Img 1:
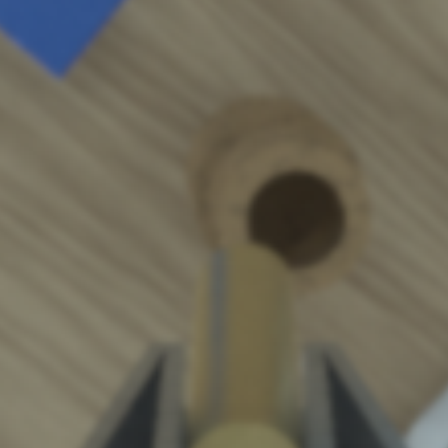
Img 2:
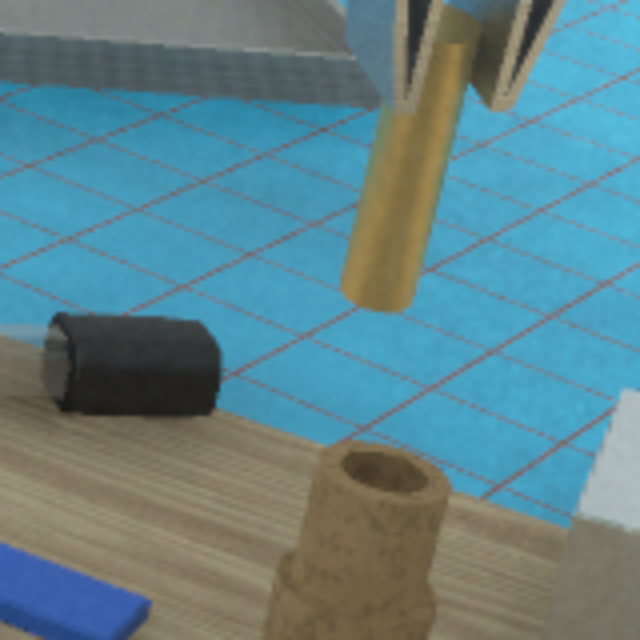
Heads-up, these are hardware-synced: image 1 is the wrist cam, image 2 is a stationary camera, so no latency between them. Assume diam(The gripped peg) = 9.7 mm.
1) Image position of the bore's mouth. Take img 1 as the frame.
(296, 220)
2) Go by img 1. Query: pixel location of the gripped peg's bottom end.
(244, 288)
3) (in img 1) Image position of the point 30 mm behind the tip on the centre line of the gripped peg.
(244, 422)
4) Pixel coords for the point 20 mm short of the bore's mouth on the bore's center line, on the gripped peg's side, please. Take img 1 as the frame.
(318, 252)
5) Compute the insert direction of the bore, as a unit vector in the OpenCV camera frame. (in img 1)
[-0.09, -0.30, 0.95]
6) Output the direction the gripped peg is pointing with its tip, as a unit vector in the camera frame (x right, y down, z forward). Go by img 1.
[0.00, -0.46, 0.89]
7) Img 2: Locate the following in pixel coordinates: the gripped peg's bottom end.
(376, 290)
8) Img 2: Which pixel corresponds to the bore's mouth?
(384, 472)
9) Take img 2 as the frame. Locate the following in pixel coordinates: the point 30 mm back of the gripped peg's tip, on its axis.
(425, 91)
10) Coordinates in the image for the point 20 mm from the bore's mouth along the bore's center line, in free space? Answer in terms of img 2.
(417, 336)
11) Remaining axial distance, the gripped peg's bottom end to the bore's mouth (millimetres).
27.2 mm
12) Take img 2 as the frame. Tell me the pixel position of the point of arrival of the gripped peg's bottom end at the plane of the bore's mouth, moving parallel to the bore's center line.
(332, 478)
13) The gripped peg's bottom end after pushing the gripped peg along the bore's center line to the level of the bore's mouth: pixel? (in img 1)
(224, 241)
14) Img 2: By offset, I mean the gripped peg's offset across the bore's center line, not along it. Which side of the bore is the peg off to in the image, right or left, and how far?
Left, 6.4 mm
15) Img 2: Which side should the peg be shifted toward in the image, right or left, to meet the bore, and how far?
Right, 6.4 mm
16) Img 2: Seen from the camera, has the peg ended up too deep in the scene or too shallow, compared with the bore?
Too shallow
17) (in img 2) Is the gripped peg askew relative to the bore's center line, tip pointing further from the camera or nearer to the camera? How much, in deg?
further, 11°
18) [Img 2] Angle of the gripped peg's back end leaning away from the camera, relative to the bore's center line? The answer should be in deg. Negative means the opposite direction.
-11
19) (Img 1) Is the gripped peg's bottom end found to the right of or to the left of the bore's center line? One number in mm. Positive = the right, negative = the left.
-8.4
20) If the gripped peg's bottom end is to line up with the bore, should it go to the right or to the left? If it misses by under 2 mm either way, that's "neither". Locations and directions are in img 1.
right
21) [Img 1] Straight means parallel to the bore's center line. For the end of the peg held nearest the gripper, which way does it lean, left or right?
left
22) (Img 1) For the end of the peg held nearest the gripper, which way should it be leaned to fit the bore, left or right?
right
